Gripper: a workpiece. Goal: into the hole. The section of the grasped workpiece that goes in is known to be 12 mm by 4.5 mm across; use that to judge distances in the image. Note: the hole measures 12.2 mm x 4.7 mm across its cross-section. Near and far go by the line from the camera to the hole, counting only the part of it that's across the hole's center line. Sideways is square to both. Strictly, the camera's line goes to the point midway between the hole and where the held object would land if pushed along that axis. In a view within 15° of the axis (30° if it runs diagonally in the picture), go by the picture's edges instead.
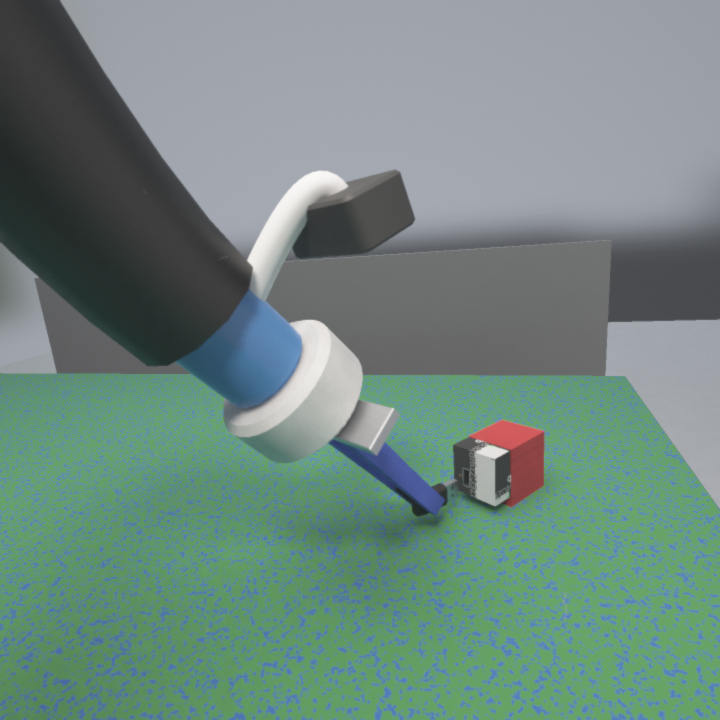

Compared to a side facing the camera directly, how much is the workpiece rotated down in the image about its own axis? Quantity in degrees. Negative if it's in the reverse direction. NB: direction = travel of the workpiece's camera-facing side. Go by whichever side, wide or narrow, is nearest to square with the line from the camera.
35.4
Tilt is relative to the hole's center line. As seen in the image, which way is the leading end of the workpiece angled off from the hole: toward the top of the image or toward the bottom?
bottom
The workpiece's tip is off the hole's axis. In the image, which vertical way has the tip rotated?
Down
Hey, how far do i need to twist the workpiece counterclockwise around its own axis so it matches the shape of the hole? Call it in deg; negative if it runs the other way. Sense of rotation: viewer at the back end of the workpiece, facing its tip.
-1.8
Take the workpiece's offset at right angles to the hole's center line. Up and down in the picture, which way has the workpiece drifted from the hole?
Down
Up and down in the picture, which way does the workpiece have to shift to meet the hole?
Up
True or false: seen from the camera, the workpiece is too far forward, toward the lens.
False
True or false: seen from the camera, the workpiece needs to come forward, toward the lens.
True
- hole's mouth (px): [466, 477]
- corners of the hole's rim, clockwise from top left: [463, 468], [468, 470], [469, 487], [463, 484]
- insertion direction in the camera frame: [0.76, -0.22, 0.61]
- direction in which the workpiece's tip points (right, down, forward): [0.80, -0.19, 0.57]
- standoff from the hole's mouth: 10.3 mm
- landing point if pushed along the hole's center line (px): [465, 482]
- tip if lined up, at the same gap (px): [456, 483]
